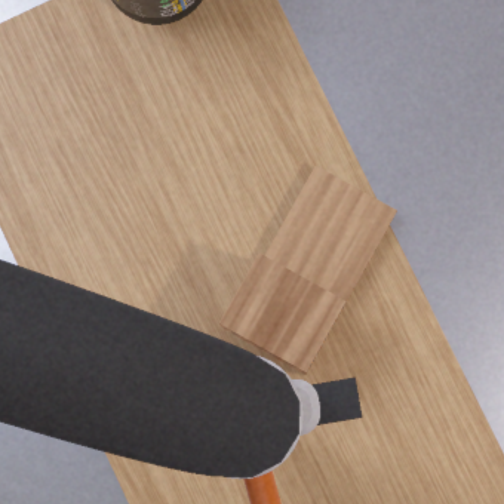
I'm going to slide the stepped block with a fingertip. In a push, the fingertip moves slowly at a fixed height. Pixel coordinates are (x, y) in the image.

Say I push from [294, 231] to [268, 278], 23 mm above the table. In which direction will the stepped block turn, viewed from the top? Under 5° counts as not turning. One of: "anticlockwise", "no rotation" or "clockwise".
anticlockwise
